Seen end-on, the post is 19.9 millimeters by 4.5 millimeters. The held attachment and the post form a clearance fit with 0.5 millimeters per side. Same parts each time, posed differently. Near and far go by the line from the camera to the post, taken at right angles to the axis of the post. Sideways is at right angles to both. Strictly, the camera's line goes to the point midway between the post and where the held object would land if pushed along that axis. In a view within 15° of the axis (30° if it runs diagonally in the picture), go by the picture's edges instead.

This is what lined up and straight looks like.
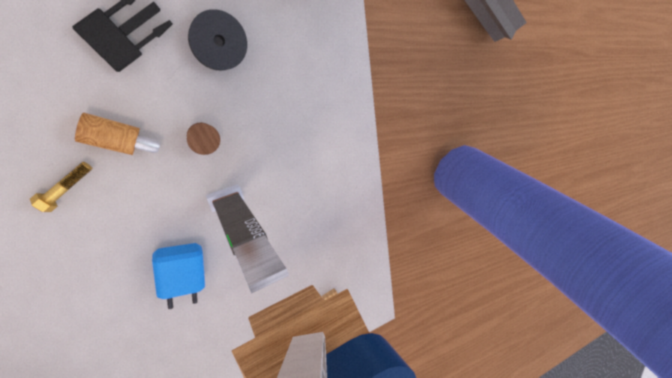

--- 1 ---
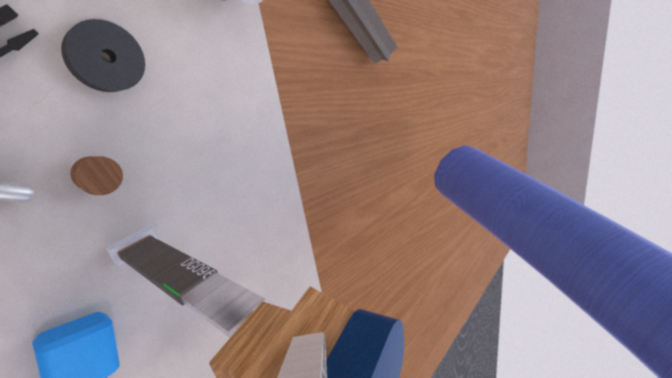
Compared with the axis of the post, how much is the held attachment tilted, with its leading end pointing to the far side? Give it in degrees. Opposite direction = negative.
-8
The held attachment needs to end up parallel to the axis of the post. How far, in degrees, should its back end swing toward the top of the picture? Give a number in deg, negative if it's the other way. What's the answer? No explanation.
-9
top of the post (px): (249, 318)
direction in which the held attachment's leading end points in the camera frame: [-0.88, -0.09, 0.47]

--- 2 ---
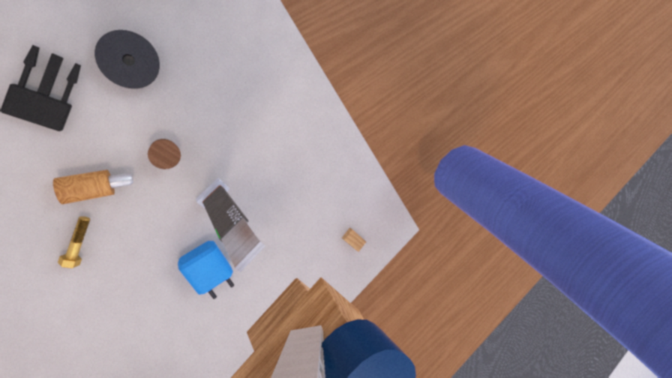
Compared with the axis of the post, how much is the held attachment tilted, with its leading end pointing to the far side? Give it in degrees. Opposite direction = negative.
0
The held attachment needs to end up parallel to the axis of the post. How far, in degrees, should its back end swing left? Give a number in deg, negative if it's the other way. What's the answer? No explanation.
0
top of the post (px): (250, 256)
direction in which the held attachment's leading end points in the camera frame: [-0.48, -0.25, 0.84]

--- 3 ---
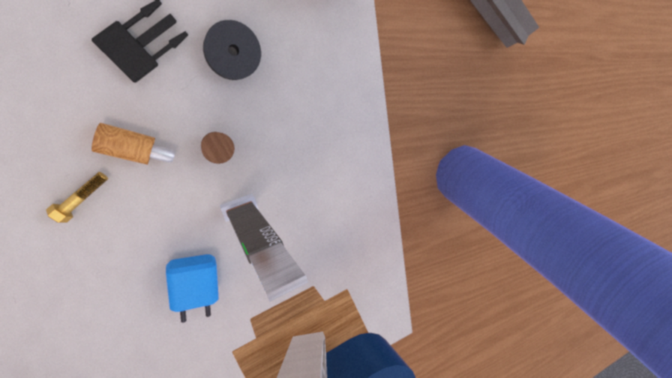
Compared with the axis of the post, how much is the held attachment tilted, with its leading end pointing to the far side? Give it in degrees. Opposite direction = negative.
-2
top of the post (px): (287, 288)
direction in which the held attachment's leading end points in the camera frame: [-0.43, -0.26, 0.86]

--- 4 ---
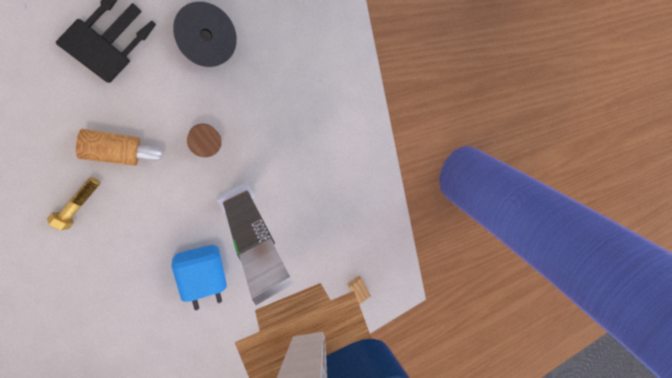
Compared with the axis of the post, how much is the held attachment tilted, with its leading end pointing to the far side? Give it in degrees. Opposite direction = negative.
0
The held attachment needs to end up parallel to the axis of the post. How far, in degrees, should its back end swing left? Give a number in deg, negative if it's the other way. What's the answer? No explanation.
-2
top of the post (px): (273, 291)
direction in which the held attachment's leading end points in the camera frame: [-0.37, -0.32, 0.87]

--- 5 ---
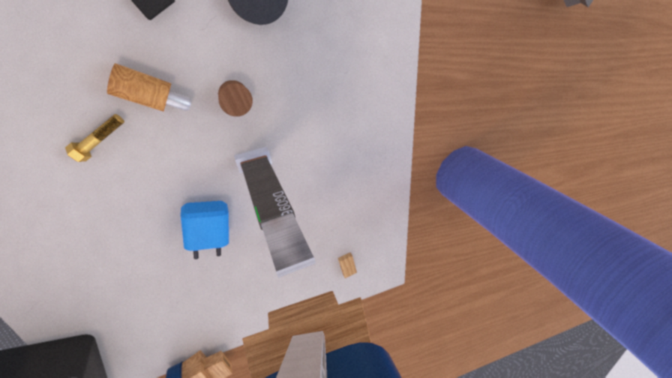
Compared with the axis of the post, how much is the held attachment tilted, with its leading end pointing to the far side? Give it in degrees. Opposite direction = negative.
+16
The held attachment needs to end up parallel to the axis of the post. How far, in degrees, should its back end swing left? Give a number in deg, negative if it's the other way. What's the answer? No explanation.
-4
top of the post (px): (296, 267)
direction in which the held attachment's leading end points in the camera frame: [-0.23, -0.25, 0.94]

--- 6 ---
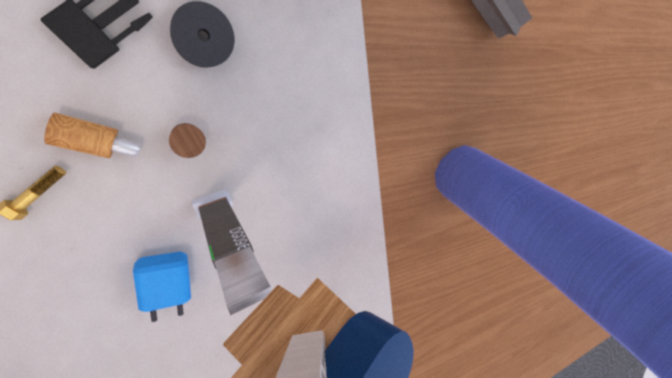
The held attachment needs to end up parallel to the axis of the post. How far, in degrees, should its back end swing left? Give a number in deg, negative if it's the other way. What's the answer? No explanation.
+19
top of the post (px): (251, 300)
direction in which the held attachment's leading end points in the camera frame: [-0.72, -0.19, 0.66]

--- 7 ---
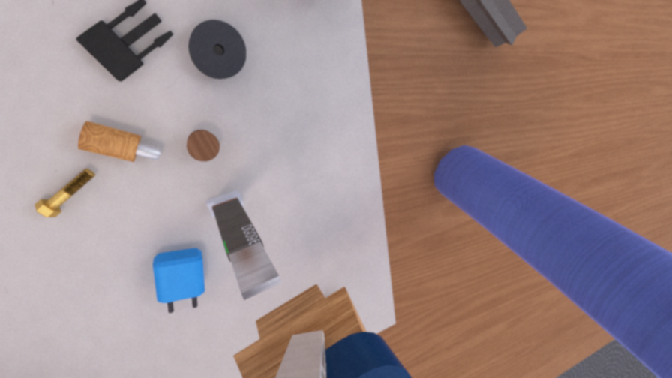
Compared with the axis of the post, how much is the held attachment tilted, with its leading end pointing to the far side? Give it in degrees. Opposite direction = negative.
+3
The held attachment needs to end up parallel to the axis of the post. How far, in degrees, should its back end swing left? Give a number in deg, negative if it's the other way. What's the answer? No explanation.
-4
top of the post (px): (262, 287)
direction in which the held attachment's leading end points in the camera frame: [-0.36, -0.25, 0.90]
